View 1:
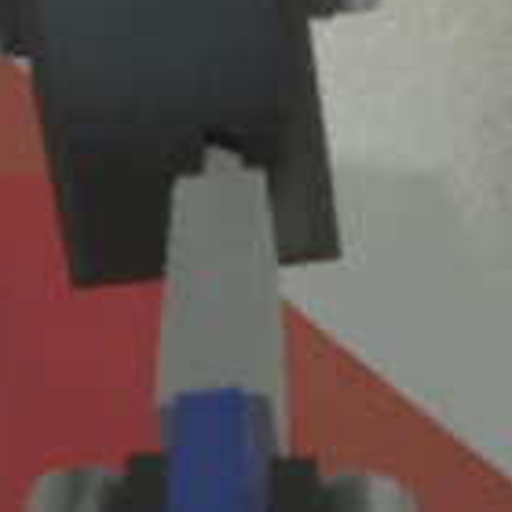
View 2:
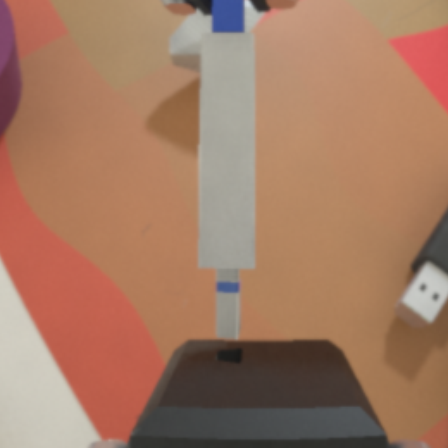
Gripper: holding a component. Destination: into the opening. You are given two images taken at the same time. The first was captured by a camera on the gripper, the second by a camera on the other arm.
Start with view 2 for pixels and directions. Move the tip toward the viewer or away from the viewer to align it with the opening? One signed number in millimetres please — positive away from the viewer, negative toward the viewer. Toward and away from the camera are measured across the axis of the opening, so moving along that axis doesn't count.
-0.1

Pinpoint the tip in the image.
(228, 335)

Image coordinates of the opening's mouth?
(229, 355)

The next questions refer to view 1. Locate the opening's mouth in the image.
(228, 168)

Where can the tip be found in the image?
(229, 181)

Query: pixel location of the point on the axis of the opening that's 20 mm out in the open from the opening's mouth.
(218, 318)

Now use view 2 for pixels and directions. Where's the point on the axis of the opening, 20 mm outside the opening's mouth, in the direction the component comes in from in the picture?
(229, 143)

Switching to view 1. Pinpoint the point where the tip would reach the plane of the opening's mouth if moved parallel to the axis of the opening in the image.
(229, 169)

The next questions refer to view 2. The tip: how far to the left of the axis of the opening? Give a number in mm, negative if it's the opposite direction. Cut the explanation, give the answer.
0.1

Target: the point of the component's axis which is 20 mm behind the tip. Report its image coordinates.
(228, 124)

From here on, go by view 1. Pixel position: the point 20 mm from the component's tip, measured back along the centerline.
(225, 366)

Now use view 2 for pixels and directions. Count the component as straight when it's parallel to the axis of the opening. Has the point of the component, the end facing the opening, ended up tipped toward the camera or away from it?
Toward the camera

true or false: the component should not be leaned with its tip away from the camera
false

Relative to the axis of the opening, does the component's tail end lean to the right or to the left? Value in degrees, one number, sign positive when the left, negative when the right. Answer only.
0

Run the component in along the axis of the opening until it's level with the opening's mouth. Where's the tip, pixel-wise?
(228, 355)

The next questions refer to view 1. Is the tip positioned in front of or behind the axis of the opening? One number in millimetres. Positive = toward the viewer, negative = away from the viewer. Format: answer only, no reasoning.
-0.1

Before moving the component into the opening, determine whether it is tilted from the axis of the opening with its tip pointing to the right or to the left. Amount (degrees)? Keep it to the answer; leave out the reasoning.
1° left

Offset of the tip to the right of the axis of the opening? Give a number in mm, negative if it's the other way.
0.1
